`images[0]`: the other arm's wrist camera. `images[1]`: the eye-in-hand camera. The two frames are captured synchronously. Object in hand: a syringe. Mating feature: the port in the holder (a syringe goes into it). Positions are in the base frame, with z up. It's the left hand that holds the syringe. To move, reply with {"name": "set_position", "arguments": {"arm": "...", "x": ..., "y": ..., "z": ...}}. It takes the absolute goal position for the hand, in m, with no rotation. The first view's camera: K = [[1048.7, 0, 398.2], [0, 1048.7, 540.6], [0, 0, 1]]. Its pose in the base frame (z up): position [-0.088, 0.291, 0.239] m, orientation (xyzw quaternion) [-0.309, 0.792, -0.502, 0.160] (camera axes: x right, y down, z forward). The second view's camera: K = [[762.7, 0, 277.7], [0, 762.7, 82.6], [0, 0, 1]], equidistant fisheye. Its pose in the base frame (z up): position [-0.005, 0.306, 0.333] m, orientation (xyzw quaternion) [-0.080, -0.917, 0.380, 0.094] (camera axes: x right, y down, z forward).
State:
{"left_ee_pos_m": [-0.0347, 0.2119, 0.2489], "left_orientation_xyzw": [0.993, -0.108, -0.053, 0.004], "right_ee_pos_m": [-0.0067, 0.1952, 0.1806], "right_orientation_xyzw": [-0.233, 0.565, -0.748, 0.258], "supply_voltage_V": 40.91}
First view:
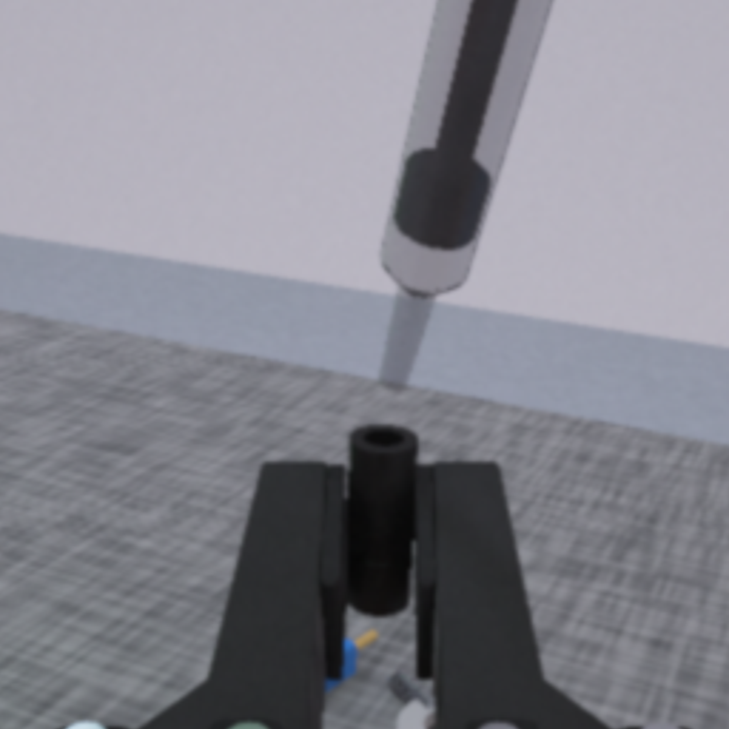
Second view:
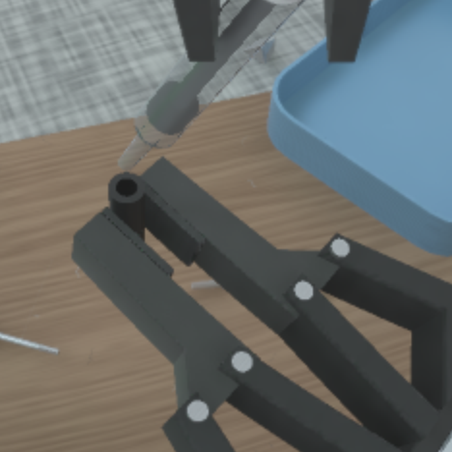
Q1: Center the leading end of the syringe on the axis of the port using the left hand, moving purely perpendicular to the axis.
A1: {"name": "set_position", "arguments": {"arm": "left", "x": -0.0348, "y": 0.2133, "z": 0.2488}}
